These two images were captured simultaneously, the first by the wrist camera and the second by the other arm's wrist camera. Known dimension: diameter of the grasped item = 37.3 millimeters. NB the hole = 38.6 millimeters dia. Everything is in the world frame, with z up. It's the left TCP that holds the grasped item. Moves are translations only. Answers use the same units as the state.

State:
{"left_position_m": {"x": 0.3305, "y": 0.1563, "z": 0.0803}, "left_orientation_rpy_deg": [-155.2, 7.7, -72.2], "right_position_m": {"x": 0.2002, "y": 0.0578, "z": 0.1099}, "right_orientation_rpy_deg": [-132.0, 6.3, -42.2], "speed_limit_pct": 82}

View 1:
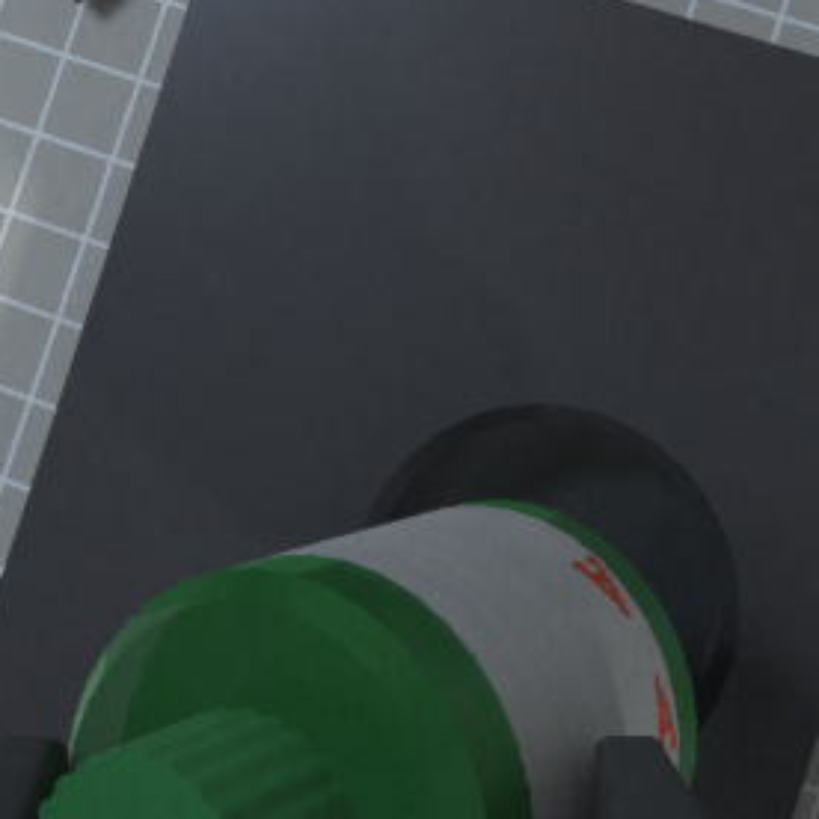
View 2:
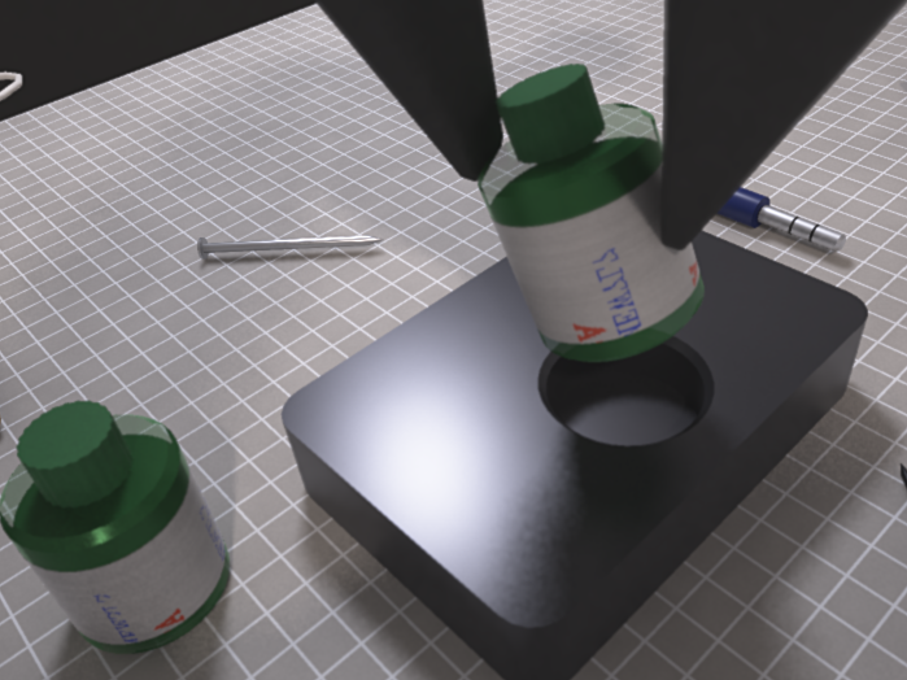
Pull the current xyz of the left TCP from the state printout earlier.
{"x": 0.3305, "y": 0.1563, "z": 0.0803}

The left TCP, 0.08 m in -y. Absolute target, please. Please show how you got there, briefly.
Now at {"x": 0.3305, "y": 0.1563, "z": 0.0803}
Move by {"x": 0.0000, "y": -0.0800, "z": 0.0000}
x: 0.3305 + 0.0000 = 0.3305
y: 0.1563 - 0.0800 = 0.0763
z: 0.0803 + 0.0000 = 0.0803
Answer: {"x": 0.3305, "y": 0.0763, "z": 0.0803}

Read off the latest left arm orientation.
[-155.2, 7.7, -72.2]
